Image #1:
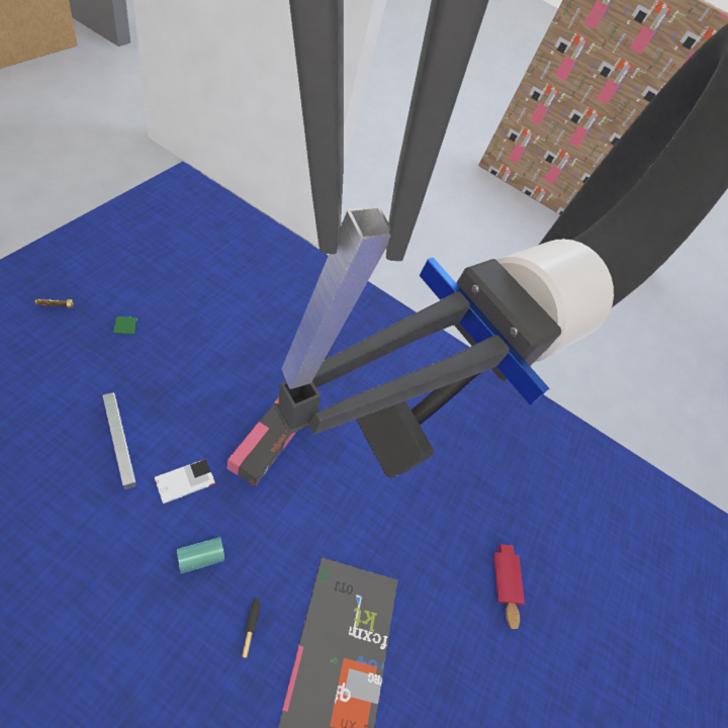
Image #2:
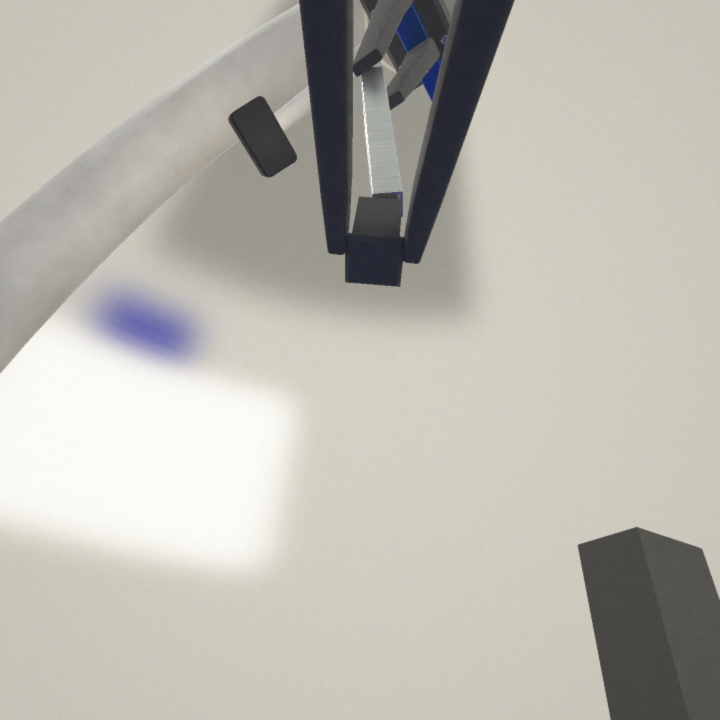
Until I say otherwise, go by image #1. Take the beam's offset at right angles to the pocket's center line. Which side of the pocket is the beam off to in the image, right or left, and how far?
Left, 2.5 mm
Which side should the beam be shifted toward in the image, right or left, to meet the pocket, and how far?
Right, 2.5 mm
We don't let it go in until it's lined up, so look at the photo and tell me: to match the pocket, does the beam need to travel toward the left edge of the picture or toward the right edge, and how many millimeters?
Toward the right edge, 2.5 mm
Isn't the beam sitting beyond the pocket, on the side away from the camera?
Yes
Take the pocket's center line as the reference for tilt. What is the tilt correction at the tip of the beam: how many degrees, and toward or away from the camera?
4° toward the camera
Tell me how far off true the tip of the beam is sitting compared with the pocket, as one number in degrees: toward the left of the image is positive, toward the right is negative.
9°
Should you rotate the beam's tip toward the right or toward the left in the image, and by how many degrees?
Toward the right, 9°
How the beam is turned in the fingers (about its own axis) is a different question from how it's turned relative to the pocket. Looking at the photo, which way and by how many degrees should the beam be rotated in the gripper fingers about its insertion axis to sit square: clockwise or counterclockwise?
clockwise, 30°
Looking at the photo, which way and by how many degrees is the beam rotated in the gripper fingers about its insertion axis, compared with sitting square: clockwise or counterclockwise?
counterclockwise, 30°
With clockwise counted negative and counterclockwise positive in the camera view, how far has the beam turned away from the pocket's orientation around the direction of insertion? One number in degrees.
-5°
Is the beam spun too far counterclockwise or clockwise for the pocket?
Clockwise
